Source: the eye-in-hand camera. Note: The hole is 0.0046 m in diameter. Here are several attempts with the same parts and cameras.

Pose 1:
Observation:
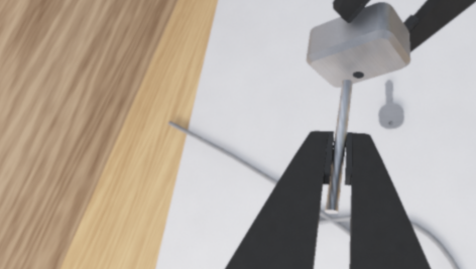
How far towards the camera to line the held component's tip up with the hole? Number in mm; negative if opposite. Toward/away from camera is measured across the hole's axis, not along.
-0.1
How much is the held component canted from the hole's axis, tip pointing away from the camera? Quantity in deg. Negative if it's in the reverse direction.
-1
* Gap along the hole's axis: 4.0 mm

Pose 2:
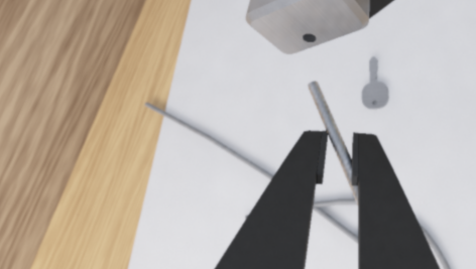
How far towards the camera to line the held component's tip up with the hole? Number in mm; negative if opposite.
21.7
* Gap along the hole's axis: 4.3 mm

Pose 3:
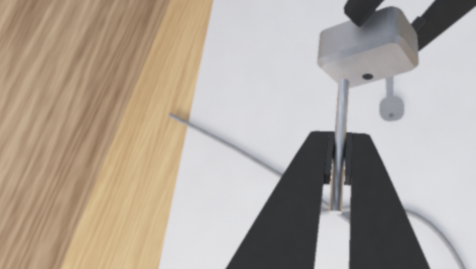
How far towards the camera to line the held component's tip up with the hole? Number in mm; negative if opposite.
-3.9
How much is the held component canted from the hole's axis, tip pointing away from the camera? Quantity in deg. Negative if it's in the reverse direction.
0
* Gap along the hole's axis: 5.3 mm

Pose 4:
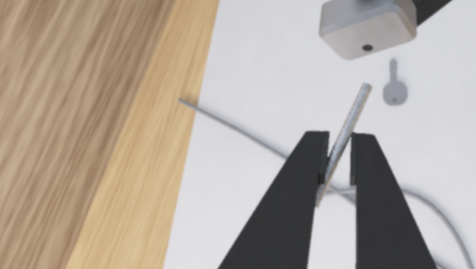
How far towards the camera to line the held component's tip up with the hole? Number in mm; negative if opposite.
-1.4
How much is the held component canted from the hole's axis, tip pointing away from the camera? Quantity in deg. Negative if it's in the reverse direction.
2
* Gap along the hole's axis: 19.8 mm

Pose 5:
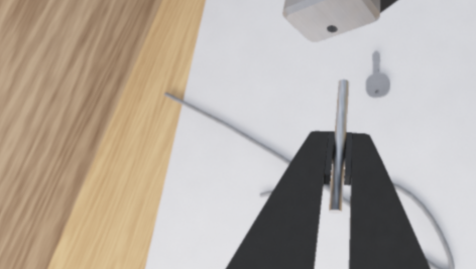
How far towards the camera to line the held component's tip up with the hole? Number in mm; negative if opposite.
0.1
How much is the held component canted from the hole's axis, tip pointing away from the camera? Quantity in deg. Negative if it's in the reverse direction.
1
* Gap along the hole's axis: 26.3 mm

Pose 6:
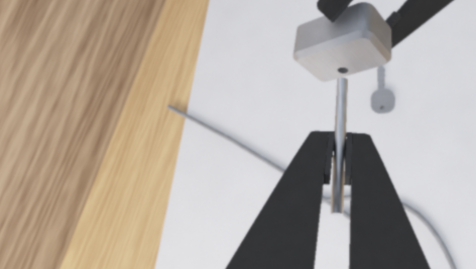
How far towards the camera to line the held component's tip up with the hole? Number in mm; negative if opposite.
-8.8
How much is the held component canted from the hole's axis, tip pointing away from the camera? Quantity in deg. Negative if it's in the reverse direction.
-2
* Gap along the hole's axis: 10.4 mm

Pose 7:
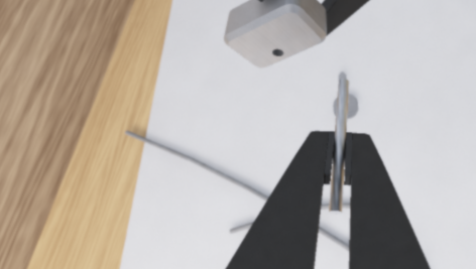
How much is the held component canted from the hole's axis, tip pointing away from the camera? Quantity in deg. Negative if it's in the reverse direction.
-4
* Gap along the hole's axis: 16.9 mm

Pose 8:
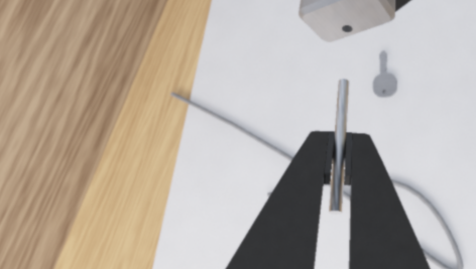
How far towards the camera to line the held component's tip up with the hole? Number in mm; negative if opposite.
0.0
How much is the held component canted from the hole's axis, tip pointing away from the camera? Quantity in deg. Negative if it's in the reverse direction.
0
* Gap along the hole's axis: 26.9 mm
